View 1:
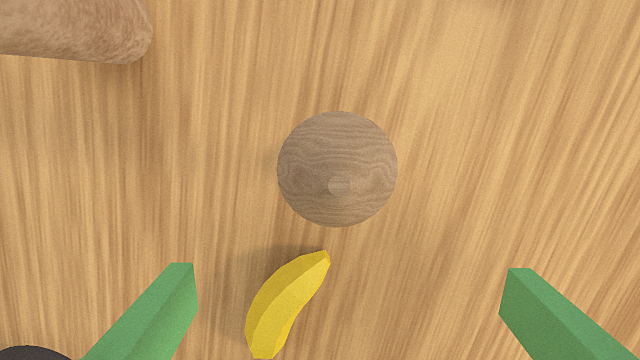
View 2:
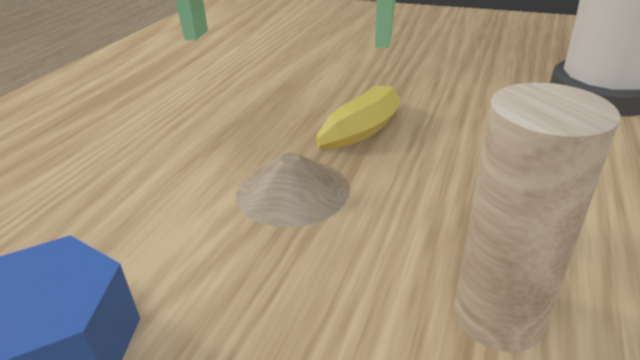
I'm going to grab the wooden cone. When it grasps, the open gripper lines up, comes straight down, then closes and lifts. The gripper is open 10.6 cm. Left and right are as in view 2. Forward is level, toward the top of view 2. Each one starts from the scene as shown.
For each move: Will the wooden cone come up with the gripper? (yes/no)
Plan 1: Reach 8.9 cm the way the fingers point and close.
no
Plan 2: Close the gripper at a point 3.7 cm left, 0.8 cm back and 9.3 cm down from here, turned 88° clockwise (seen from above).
no
